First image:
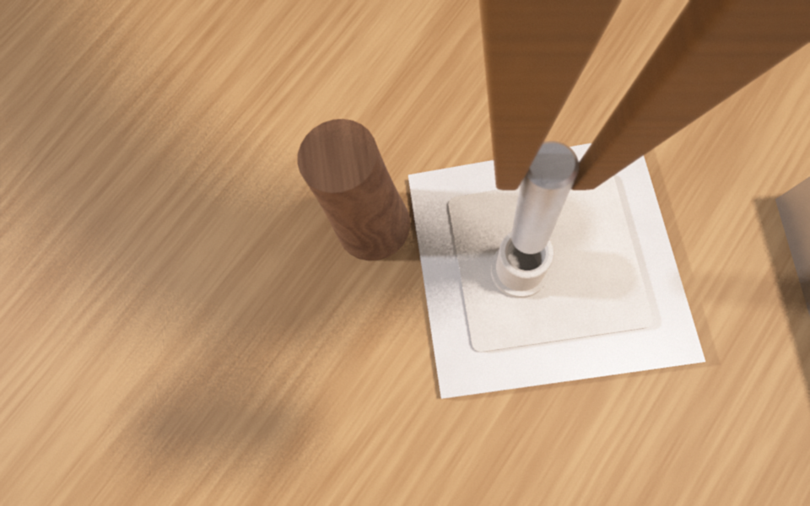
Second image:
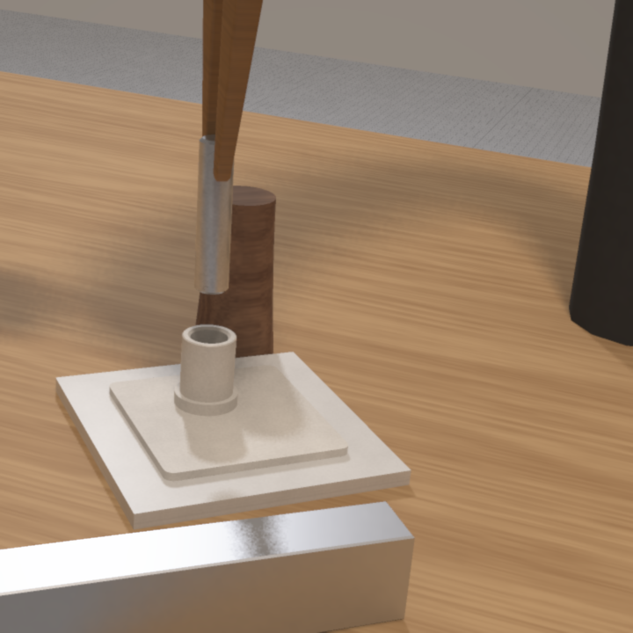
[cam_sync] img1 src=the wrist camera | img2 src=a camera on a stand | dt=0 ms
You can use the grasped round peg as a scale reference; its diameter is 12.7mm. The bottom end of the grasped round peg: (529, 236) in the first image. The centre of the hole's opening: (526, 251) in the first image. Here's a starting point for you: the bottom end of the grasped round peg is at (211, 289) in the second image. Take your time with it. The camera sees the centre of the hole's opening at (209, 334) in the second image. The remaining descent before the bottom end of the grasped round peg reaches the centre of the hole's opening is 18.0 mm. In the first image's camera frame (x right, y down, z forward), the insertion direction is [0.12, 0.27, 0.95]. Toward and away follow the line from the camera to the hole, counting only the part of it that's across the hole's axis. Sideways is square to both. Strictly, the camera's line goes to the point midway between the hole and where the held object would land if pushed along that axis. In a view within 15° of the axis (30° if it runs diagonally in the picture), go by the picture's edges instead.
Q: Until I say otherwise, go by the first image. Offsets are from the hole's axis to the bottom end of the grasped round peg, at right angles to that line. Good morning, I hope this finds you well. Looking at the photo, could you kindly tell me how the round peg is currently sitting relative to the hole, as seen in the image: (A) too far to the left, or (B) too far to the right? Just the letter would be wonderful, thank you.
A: A
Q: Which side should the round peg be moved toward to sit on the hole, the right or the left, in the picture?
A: right
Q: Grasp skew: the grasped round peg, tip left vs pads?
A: no
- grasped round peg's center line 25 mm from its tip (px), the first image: (537, 211)
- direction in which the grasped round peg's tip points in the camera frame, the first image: [0.14, 0.27, 0.95]
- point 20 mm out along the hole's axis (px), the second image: (212, 285)
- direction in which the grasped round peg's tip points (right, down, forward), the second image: [-0.07, 0.93, 0.35]
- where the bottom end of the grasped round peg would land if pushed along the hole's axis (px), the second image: (208, 333)
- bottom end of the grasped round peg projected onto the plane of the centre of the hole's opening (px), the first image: (524, 251)
